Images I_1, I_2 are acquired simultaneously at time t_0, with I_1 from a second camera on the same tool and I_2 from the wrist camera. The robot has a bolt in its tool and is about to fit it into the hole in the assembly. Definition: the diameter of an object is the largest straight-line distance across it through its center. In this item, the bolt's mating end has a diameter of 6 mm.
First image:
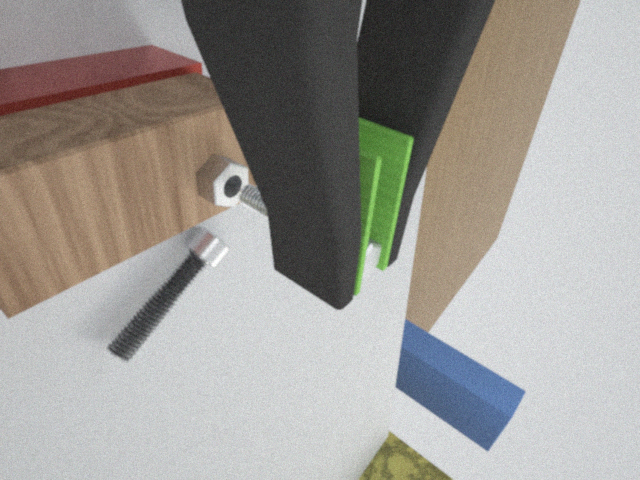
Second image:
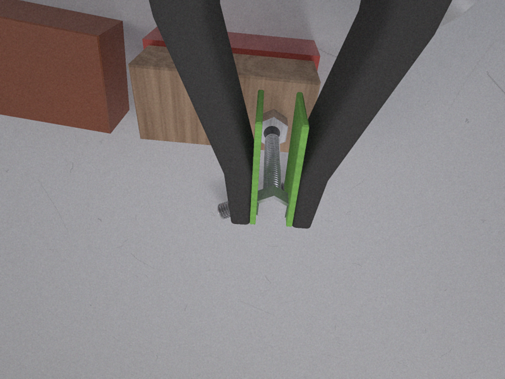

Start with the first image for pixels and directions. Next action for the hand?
It's lined up and straight, so push it straight in.
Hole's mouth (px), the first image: (232, 186)
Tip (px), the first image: (246, 193)
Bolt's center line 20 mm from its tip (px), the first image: (301, 224)
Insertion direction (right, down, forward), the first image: [-0.76, -0.44, 0.48]
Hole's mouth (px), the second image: (271, 133)
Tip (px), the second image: (272, 140)
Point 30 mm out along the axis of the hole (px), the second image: (272, 177)
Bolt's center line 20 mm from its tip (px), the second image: (272, 169)
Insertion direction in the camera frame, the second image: [0.05, -0.63, 0.77]
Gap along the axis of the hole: 5.1 mm
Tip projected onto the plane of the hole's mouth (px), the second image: (272, 133)
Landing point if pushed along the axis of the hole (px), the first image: (233, 186)
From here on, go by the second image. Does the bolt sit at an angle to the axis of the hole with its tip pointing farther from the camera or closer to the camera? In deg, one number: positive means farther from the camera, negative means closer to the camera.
0
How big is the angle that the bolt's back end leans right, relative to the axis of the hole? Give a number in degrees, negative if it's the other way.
0
